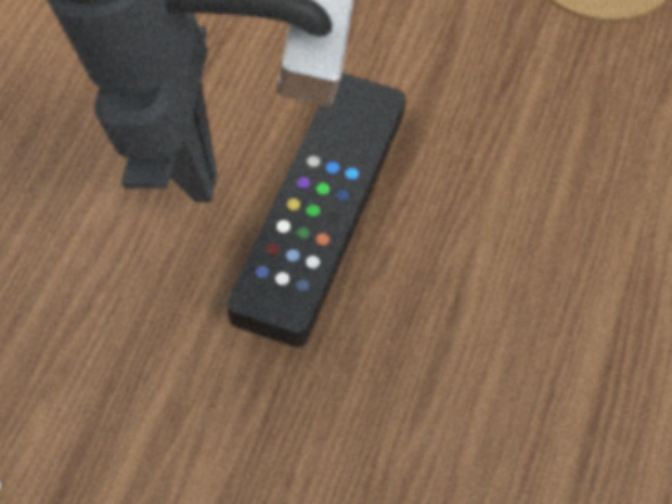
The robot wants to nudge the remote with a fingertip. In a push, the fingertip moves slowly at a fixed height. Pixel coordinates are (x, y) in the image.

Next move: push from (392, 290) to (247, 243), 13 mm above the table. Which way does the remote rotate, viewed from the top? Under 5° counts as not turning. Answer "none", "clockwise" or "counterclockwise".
clockwise
